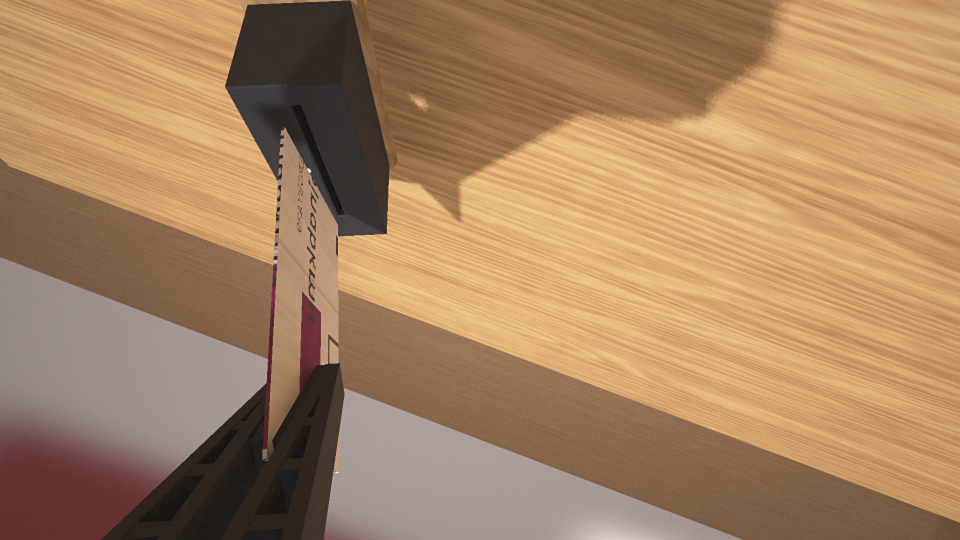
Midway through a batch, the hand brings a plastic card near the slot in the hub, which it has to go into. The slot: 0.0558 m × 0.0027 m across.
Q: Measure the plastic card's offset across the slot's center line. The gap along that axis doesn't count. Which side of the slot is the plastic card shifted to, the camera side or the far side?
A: The camera side, 4 mm.

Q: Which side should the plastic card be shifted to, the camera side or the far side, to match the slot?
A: The far side, 4 mm.

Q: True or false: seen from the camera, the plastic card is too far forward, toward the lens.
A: True

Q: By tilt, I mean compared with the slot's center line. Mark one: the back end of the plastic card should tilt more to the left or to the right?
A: left

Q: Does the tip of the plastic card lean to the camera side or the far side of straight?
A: It leans to the camera side, by 2°.

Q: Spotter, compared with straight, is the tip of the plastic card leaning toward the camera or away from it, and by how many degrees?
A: Toward the camera, 2°

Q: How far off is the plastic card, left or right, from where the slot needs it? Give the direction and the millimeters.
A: 2 mm left

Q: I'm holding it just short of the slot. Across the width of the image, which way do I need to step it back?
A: To the right.

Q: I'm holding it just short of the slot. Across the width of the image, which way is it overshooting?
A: To the left.
